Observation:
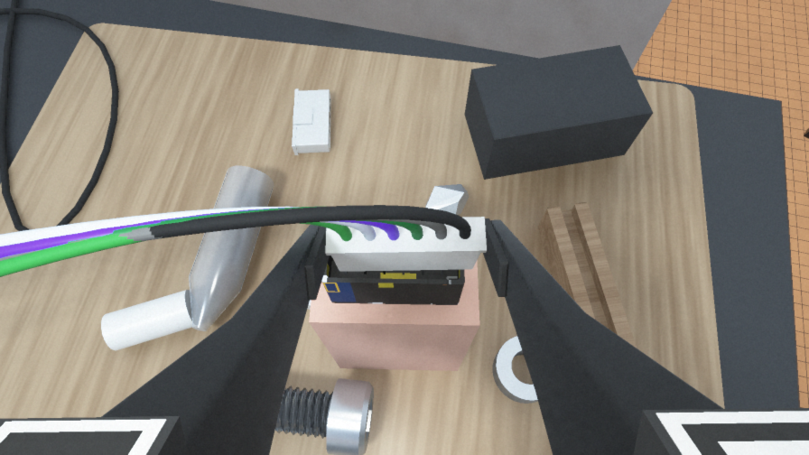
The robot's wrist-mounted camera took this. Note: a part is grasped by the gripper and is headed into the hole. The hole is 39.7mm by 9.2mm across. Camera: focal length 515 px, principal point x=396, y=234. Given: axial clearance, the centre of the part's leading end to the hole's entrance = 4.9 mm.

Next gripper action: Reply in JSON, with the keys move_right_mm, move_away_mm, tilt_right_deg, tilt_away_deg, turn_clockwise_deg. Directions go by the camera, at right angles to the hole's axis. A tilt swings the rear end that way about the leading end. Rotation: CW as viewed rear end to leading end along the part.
{"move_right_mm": -3.8, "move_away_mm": -0.3, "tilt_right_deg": 0, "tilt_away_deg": 7, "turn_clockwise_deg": 2}
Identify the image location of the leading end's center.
x=405, y=256
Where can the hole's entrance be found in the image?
x=393, y=264
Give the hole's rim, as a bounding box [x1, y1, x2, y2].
[325, 249, 460, 279]
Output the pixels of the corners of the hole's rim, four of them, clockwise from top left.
x=328, y=249, x=459, y=250, x=460, y=279, x=325, y=277
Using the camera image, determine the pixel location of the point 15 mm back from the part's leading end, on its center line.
x=405, y=241
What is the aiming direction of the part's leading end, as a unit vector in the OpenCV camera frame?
[0.02, 0.31, 0.95]
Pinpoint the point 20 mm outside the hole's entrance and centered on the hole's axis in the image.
x=391, y=236
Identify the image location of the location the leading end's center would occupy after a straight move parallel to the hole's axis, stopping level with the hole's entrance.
x=405, y=262
